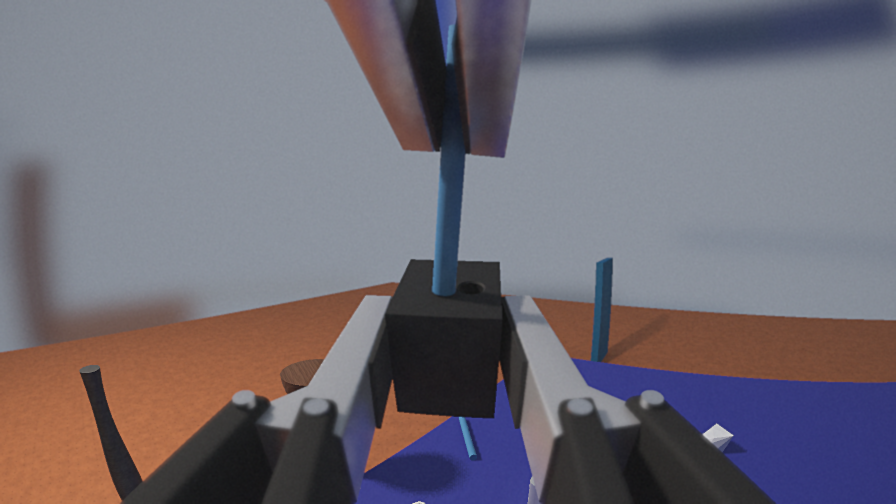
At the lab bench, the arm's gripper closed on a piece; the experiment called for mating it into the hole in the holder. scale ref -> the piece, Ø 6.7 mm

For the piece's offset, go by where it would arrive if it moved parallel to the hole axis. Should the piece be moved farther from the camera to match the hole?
Yes
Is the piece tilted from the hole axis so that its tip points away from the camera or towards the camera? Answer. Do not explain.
towards
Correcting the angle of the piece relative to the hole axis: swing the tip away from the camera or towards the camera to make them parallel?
away
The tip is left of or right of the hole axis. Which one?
left
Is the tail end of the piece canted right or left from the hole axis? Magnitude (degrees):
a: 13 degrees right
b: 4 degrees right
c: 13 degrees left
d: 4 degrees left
b
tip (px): (443, 290)
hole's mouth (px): (471, 287)
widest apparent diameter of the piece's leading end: 23 px
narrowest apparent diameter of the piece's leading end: 10 px
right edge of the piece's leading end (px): (455, 291)
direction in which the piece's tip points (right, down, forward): [-0.06, 0.94, 0.32]
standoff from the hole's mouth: 0.5 mm
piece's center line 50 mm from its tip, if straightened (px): (440, 115)
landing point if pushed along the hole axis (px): (443, 292)
